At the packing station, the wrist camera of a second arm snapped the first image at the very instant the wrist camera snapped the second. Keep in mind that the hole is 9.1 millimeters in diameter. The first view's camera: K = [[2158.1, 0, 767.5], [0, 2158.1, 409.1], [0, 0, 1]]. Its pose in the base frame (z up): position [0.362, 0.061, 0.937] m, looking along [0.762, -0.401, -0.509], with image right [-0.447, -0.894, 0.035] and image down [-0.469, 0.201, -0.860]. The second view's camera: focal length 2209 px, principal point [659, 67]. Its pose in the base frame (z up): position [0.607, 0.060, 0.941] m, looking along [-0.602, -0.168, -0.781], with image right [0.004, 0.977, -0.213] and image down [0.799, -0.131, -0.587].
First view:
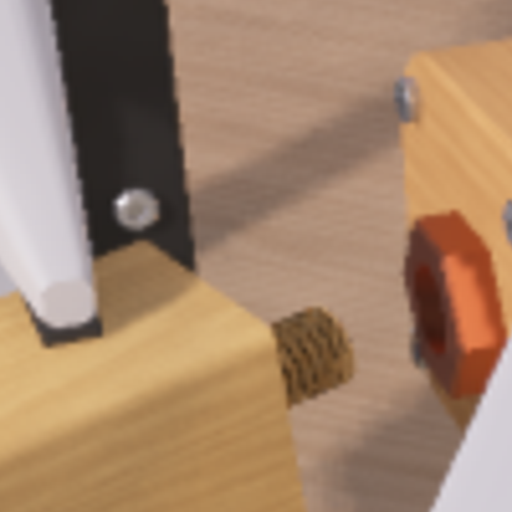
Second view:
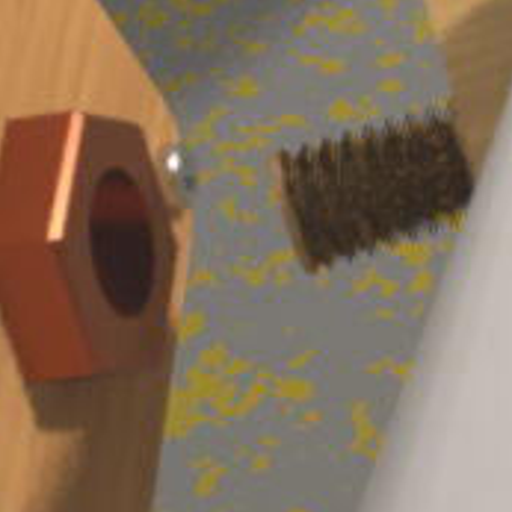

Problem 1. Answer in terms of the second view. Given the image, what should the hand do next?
Tilt the grasped leg's rear end 10° toward the bottom of the picture and 13° to the near side, pivoting on its tip. Shift the grasped leg 1.4 mm to the near side. Then push it straight in.
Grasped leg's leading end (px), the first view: [333, 343]
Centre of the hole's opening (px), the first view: [430, 309]
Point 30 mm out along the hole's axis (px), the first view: [108, 371]
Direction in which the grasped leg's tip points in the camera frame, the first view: [0.74, -0.39, 0.55]
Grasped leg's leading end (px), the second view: [289, 214]
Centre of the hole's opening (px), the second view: [123, 243]
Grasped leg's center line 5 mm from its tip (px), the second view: [371, 189]
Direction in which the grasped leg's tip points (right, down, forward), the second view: [-0.95, 0.30, -0.07]
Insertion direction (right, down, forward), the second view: [-0.98, 0.13, 0.17]
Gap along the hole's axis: 9.9 mm
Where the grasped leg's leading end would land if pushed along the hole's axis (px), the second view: [132, 234]
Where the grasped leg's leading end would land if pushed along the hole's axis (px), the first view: [435, 323]
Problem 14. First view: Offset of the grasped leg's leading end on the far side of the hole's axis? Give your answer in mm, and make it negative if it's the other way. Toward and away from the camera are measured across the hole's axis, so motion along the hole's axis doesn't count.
-0.6
